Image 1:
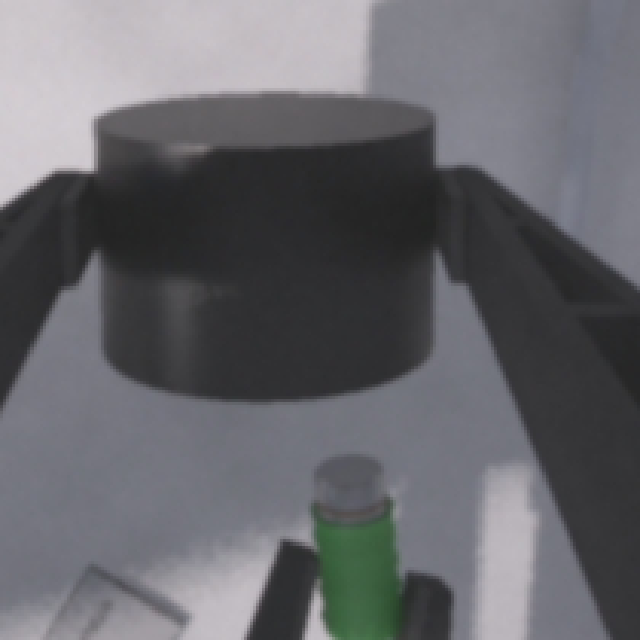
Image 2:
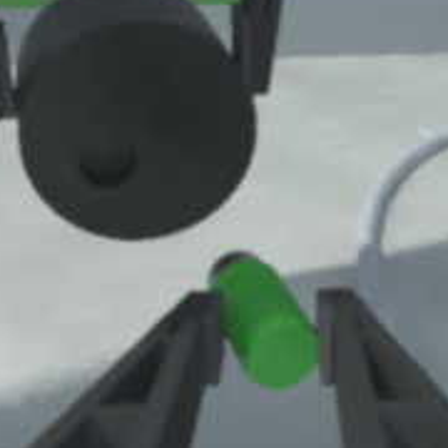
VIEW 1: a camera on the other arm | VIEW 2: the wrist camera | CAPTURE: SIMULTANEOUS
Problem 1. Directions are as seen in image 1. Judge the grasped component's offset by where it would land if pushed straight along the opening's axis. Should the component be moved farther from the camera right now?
No
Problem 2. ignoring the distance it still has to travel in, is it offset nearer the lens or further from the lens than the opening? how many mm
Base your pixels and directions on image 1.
further from the lens, 13 mm
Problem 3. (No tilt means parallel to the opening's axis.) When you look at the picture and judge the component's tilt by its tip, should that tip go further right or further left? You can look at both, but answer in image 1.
The tip should go further right.
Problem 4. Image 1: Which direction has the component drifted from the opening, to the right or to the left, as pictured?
It has drifted to the right.
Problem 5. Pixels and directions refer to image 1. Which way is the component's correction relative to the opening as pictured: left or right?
Left
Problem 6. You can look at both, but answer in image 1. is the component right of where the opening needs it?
yes
